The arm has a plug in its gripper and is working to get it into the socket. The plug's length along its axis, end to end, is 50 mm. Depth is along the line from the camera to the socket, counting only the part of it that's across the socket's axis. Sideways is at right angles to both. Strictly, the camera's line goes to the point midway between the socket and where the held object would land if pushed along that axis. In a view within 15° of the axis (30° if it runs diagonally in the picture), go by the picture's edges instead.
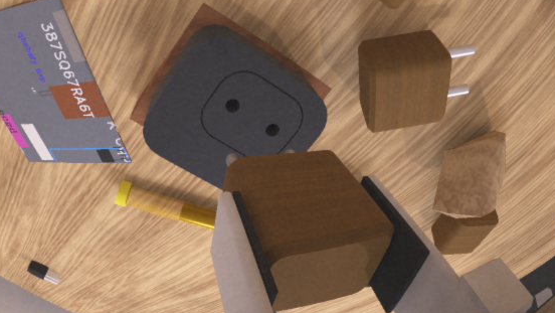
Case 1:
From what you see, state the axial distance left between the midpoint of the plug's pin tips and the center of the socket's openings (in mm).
24.5
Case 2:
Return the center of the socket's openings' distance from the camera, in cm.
13.9 cm
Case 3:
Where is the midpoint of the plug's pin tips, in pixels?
(261,156)
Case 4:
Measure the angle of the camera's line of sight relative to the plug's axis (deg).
38
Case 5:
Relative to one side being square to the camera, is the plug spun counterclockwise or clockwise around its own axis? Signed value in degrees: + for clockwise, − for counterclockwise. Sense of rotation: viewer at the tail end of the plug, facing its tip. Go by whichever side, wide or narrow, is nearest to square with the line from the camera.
33
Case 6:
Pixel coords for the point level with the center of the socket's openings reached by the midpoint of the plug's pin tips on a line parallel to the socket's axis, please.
(250,121)
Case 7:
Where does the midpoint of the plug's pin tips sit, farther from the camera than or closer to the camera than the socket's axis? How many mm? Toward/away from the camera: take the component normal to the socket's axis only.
0.9 mm farther
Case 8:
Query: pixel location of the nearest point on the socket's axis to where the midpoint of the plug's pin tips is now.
(263,152)
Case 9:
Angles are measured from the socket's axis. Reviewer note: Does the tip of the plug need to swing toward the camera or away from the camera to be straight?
The tip needs to swing 4° away from the camera.
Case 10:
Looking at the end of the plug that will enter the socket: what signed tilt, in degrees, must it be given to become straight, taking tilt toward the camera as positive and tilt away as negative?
-4°
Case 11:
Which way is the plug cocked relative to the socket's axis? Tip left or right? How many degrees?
8° left
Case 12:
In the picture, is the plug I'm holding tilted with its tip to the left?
Yes
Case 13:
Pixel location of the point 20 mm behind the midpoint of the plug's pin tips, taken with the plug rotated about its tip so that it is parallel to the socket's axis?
(271,195)
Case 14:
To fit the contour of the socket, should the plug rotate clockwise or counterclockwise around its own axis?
Clockwise
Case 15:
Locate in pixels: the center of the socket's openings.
(253,118)
